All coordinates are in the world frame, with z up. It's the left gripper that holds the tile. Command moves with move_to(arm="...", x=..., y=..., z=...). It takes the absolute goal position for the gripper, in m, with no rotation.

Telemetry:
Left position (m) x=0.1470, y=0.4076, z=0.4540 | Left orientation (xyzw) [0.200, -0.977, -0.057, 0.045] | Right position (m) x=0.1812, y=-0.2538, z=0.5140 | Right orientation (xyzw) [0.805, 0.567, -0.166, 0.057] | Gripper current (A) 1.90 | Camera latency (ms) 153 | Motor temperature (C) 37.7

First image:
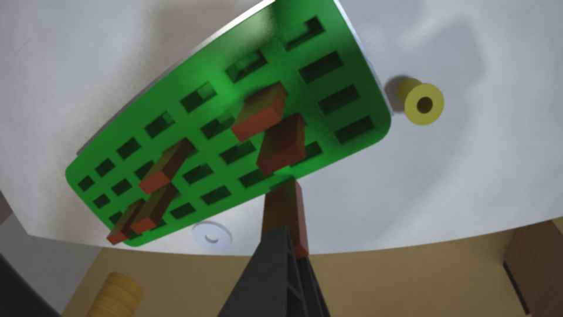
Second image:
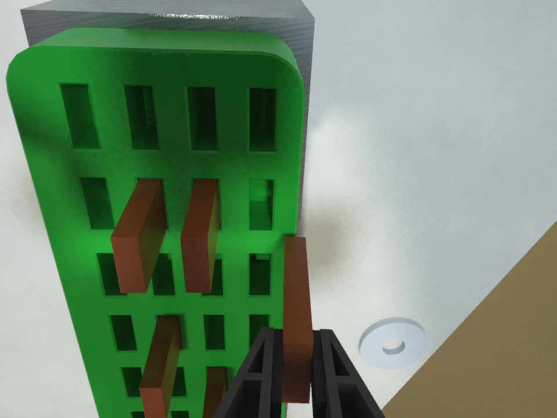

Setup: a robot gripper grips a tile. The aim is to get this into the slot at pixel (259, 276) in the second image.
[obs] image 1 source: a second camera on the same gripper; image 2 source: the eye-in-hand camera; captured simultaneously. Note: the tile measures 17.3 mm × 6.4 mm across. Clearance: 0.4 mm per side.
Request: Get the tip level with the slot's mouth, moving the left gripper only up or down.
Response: move_to(arm="left", x=0.1470, y=0.4076, z=0.4492)
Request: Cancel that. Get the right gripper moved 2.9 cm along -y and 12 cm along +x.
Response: move_to(arm="right", x=0.3012, y=-0.2828, z=0.5140)
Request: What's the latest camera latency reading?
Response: 153 ms
